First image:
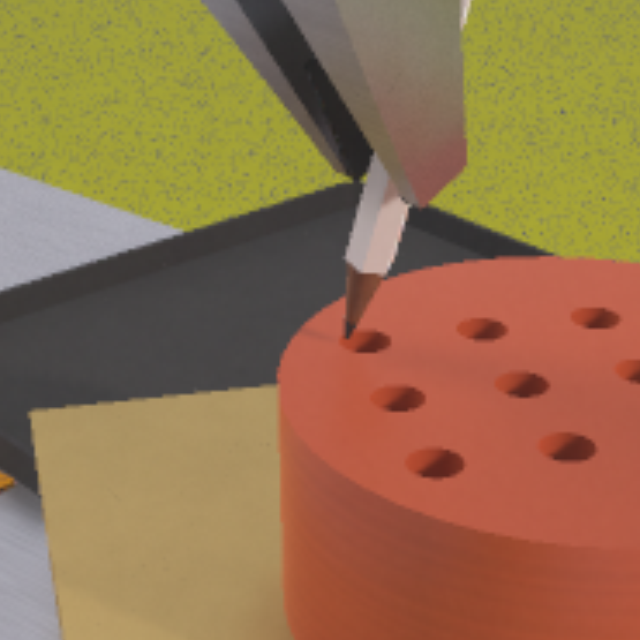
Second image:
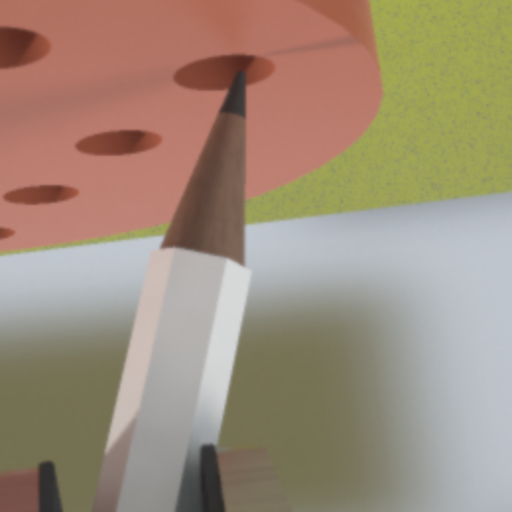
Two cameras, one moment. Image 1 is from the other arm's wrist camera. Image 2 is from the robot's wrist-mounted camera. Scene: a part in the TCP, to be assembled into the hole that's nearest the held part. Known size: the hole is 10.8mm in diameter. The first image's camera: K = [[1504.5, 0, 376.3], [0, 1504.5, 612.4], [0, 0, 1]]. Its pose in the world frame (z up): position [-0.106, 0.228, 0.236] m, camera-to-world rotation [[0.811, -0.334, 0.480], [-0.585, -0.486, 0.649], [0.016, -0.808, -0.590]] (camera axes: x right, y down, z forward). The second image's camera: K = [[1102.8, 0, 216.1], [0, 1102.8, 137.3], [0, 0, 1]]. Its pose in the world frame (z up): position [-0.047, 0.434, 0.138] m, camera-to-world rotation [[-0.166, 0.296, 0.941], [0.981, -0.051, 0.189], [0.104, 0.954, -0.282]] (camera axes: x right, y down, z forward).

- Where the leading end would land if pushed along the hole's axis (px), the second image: [239, 58]
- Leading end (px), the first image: [346, 337]
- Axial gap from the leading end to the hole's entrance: 1 mm
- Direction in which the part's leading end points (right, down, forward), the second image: [0.20, -0.94, 0.27]
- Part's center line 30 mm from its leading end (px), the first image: [381, 215]
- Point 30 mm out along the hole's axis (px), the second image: [257, 363]
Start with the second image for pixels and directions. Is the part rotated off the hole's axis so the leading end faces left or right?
Right
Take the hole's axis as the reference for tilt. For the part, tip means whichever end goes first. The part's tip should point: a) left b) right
a
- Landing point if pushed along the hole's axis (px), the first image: [346, 344]
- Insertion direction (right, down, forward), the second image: [-0.10, -0.95, 0.28]
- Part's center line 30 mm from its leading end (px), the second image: [178, 369]
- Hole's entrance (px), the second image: [224, 73]
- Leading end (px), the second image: [241, 72]
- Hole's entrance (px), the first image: [365, 341]
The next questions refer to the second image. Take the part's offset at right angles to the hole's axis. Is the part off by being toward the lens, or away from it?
Toward the lens, 4 mm.
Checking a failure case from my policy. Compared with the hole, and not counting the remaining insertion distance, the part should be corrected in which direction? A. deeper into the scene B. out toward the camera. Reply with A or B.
A
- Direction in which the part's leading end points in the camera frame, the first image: [-0.24, 0.64, 0.73]
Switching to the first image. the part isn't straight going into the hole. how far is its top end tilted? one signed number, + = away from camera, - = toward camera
-12°
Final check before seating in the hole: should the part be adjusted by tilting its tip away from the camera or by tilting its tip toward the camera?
It should be adjusted by tilting its tip 12° toward the camera.
